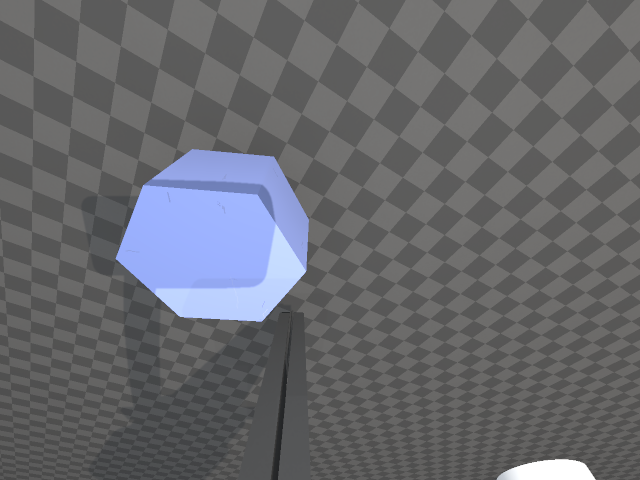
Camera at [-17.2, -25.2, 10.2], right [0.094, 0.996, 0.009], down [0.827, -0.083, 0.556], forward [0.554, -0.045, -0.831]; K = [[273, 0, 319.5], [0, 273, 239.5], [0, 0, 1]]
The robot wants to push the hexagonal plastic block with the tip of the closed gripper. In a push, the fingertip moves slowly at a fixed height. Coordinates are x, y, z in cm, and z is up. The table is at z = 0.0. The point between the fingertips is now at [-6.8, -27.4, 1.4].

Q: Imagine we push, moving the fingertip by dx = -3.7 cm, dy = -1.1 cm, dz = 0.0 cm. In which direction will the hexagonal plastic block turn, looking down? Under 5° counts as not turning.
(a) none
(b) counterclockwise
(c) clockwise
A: a

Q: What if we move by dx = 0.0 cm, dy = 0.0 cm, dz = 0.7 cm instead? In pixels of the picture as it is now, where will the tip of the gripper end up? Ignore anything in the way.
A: [290, 331]

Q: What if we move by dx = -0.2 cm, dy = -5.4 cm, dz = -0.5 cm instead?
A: [186, 316]

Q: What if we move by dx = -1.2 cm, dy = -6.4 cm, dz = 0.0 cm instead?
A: [153, 311]
